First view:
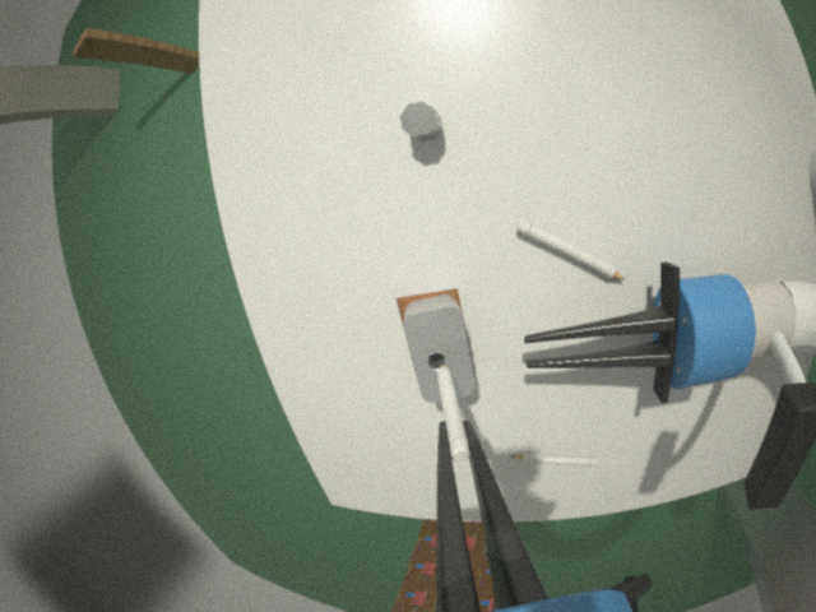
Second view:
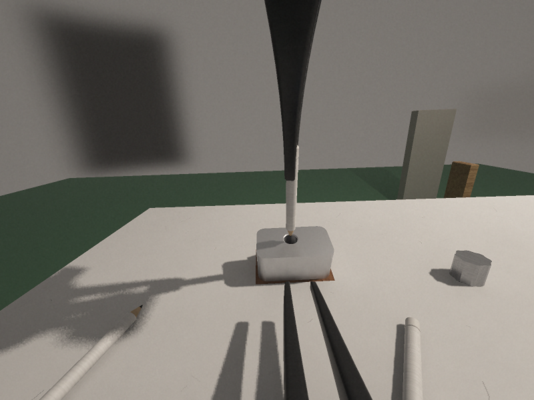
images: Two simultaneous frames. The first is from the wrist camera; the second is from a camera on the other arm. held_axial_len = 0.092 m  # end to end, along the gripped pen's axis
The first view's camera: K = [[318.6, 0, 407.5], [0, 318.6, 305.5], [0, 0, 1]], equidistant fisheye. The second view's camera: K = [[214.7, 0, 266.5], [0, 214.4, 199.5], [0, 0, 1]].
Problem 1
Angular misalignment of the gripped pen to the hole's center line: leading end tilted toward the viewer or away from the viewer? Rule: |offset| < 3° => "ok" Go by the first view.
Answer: ok

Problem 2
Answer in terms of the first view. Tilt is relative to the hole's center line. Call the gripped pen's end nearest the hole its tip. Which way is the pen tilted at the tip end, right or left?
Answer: Left

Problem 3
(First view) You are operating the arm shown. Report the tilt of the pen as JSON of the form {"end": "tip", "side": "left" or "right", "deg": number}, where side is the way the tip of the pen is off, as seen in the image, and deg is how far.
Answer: {"end": "tip", "side": "left", "deg": 2}
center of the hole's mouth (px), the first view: [437, 361]
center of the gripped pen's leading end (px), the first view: [442, 365]
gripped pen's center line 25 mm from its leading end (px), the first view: [445, 383]
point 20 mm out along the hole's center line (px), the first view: [438, 375]
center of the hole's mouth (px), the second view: [290, 238]
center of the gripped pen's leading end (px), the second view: [290, 236]
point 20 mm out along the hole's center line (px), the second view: [291, 223]
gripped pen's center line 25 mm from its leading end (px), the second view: [290, 217]
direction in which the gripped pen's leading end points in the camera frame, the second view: [0.04, 0.82, 0.58]
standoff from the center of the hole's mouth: 0.0054 m
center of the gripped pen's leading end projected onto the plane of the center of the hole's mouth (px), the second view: [290, 240]
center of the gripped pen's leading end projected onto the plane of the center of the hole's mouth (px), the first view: [441, 361]

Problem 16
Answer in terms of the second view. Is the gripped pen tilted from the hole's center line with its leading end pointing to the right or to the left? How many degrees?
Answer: 1° right
